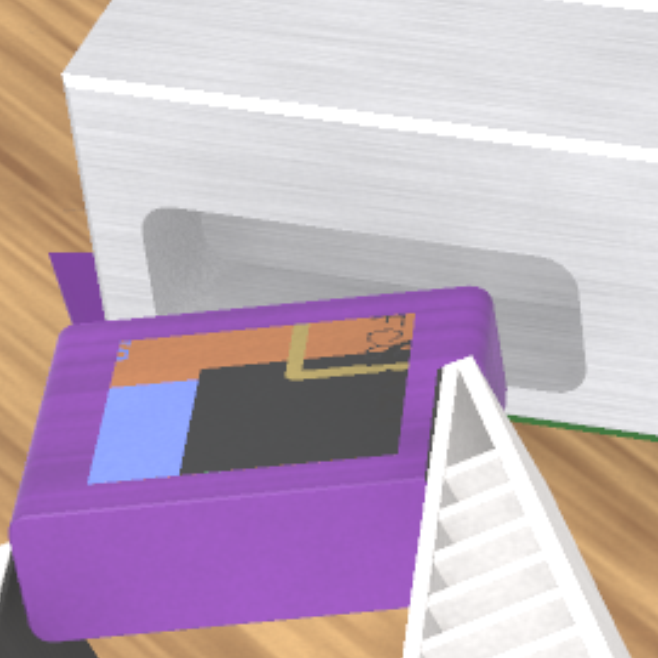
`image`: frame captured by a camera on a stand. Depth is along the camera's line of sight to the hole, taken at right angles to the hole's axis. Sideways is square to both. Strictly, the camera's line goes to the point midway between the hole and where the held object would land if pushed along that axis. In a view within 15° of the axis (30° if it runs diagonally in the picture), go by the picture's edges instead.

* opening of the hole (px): (363, 300)
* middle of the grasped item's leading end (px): (283, 364)
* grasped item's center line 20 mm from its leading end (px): (266, 464)
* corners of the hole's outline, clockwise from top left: (136, 202), (575, 261), (589, 397), (159, 337)
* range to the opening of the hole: 51.1 cm
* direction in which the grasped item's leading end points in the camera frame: [-0.04, -0.48, 0.88]
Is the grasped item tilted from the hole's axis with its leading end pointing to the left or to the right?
left
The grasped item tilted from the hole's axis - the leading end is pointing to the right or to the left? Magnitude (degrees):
10° left
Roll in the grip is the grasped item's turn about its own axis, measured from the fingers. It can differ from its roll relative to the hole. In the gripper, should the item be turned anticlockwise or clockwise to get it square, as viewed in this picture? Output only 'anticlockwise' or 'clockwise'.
anticlockwise
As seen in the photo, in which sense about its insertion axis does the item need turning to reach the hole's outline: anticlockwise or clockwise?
clockwise
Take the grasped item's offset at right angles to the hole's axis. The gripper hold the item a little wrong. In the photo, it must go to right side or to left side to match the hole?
Right side
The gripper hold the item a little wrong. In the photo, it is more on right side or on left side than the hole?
Left side
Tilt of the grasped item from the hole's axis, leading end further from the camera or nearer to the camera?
further
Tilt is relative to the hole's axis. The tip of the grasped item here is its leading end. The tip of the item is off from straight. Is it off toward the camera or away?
away
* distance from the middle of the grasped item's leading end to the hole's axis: 4.3 mm
